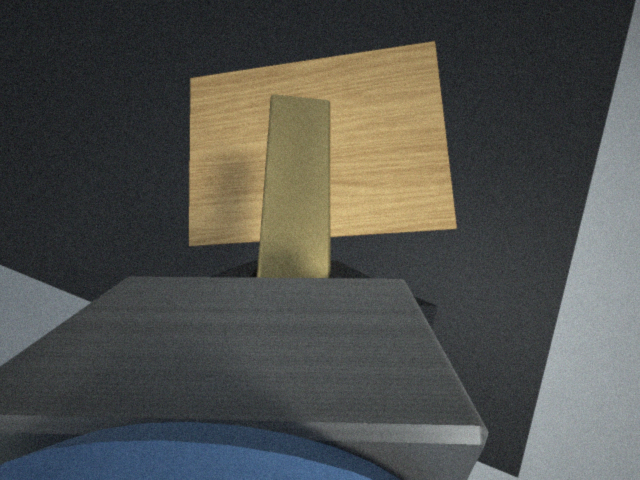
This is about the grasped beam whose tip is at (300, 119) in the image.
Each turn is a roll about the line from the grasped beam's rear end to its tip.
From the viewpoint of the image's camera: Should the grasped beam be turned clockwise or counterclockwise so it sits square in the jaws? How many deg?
Counterclockwise, 8°
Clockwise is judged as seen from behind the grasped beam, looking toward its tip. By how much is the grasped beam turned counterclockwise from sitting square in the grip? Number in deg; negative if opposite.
-8
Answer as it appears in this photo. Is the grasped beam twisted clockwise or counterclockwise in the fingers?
Clockwise
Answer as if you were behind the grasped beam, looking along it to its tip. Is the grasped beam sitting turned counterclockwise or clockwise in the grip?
Clockwise
